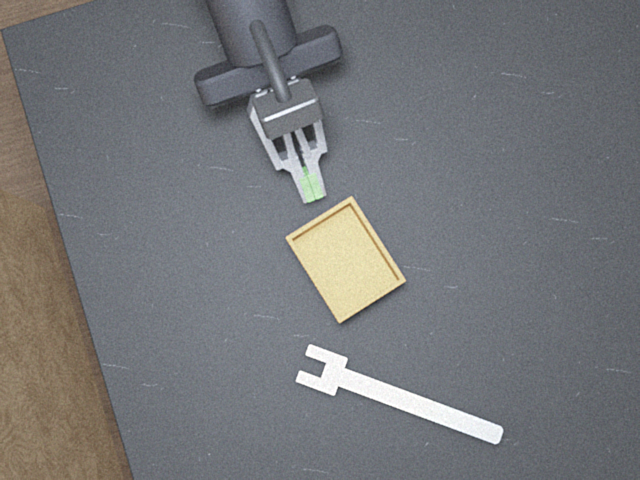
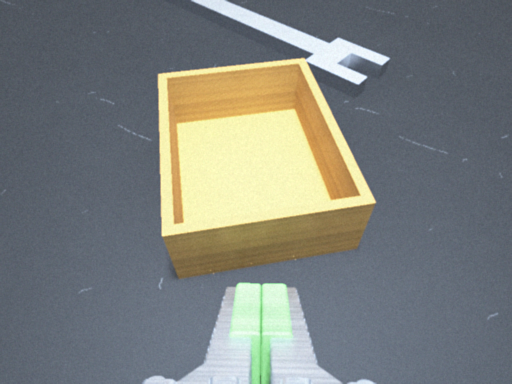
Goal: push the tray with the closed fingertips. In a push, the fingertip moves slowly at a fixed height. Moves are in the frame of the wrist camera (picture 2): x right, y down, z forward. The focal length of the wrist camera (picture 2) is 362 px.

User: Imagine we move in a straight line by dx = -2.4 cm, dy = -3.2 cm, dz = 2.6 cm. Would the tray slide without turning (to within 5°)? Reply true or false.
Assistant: false
